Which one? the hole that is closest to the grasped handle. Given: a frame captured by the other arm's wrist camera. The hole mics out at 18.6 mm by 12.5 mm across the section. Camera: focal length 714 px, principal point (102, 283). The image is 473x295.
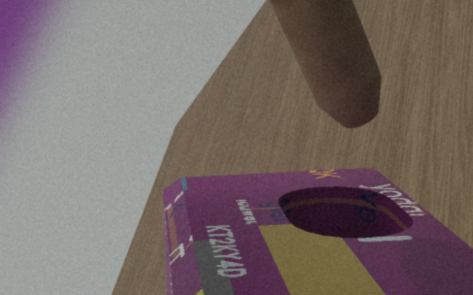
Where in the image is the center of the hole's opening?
(341, 209)
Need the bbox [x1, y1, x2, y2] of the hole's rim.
[278, 186, 413, 238]
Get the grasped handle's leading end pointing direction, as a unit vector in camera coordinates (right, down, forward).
[0.52, 0.65, 0.55]
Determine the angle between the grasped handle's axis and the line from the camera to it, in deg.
58
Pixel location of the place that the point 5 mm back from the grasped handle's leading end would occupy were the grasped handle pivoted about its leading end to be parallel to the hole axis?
(359, 52)
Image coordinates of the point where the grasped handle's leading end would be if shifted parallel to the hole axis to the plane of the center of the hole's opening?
(347, 223)
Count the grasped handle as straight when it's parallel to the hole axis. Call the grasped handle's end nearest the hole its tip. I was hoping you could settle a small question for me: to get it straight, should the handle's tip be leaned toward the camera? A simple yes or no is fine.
Yes
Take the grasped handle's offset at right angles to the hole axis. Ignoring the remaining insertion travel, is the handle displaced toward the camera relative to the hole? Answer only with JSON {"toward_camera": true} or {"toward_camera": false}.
{"toward_camera": true}
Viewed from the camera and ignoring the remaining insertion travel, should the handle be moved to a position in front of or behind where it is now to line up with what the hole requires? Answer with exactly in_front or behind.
behind
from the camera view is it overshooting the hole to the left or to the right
to the right
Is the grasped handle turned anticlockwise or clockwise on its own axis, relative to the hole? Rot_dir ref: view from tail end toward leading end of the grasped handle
clockwise
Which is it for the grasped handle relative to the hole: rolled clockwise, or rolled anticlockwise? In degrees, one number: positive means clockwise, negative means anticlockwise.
8
